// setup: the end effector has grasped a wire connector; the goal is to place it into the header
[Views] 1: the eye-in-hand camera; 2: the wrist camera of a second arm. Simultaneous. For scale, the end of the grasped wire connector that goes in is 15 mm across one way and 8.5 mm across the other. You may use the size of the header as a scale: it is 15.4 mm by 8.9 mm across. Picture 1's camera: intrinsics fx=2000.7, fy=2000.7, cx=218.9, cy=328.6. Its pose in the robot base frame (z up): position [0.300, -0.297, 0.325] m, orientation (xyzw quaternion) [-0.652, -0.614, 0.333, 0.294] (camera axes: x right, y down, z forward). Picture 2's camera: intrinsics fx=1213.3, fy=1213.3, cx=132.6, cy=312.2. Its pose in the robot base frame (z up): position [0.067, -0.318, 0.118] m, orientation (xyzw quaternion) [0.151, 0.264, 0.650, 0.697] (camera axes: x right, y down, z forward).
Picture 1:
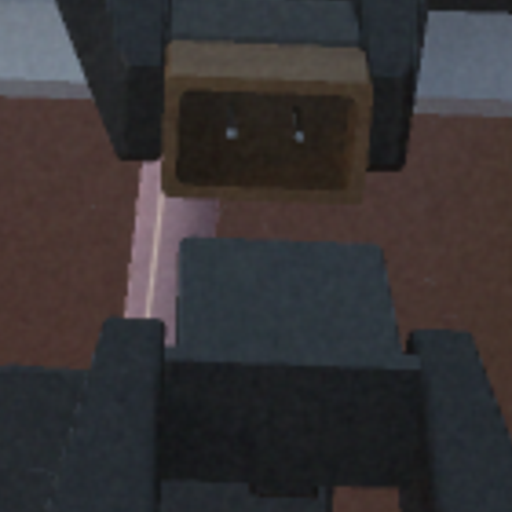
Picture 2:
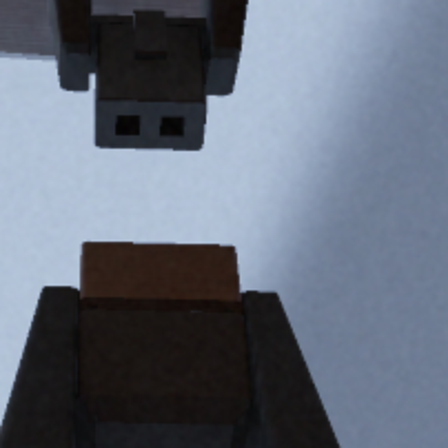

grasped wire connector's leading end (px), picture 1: (278, 290)
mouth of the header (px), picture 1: (265, 141)
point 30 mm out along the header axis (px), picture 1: (278, 292)
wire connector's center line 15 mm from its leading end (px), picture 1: (286, 388)
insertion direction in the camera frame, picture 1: [-0.01, -0.46, 0.89]
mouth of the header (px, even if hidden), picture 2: (156, 278)
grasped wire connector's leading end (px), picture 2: (150, 125)
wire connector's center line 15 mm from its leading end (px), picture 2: (147, 62)
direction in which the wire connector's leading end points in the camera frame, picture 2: [0.01, 0.72, -0.70]
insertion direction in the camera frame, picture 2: [0.01, 0.72, -0.70]
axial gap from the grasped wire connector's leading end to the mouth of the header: 0.0296 m
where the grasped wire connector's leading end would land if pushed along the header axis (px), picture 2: (156, 278)
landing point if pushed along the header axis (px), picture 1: (265, 141)
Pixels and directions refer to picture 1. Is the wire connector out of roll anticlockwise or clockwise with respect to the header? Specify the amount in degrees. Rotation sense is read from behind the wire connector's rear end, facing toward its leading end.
0 degrees
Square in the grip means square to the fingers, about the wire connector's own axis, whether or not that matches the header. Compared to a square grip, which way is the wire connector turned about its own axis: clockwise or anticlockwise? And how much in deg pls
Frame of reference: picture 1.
0 degrees
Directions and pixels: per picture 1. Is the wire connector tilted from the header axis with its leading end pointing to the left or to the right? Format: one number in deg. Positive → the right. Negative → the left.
0
